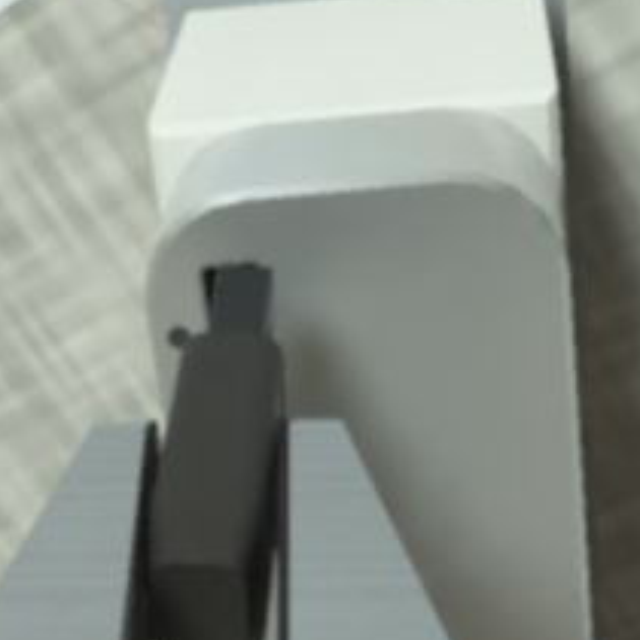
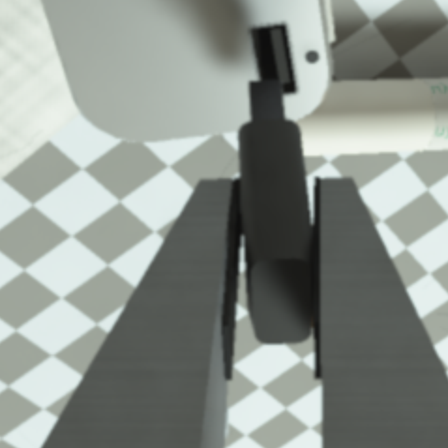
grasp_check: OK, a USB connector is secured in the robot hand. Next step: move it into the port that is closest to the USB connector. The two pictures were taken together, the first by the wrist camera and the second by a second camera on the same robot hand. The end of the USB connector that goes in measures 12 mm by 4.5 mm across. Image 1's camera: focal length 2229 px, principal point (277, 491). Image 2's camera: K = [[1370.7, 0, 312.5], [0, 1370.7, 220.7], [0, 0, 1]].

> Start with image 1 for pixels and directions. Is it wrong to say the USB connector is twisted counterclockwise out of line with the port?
Yes

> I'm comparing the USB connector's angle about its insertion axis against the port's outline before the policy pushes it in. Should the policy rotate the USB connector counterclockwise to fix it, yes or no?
Yes.

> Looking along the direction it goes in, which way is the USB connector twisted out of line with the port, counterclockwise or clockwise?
It's twisted 6° clockwise out of line.

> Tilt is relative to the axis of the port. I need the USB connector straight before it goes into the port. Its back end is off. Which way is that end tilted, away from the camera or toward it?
Away from the camera.

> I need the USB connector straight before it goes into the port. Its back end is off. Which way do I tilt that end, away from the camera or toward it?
Toward the camera.

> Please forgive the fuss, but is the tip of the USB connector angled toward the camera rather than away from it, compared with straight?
Yes

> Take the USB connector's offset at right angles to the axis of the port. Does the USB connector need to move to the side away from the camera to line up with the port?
Yes

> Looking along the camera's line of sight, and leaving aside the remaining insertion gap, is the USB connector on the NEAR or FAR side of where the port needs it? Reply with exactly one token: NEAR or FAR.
NEAR

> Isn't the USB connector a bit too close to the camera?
Yes

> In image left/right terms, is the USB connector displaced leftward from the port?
No

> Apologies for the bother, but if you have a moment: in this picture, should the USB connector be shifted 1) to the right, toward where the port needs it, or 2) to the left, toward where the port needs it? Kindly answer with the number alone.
2

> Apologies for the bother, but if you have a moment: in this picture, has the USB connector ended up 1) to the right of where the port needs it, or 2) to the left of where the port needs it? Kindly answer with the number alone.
1
